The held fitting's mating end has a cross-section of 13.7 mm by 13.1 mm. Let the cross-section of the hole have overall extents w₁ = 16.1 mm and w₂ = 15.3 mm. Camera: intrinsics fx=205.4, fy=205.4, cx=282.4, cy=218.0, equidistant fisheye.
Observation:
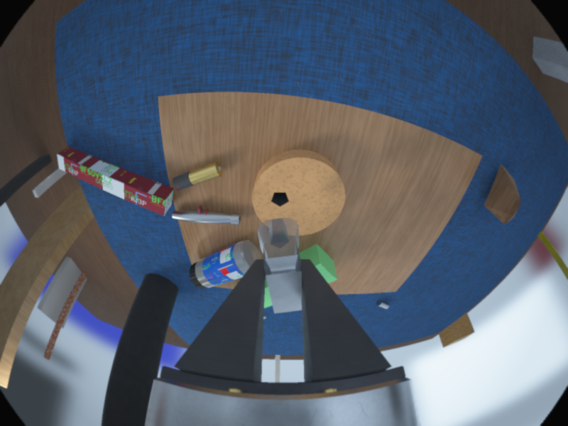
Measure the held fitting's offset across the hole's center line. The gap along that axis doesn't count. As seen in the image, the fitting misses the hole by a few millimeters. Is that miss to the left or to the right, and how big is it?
To the left, 2 mm
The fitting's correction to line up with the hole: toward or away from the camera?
Toward
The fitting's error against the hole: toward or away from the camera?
Away
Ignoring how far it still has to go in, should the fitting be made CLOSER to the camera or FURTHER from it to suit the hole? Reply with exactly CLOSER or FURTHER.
CLOSER
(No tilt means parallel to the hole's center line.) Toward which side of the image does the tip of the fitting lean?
Left
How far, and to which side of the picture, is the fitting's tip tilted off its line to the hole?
5.1° to the left
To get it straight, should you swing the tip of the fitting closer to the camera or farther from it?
closer
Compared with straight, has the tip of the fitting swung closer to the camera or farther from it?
farther
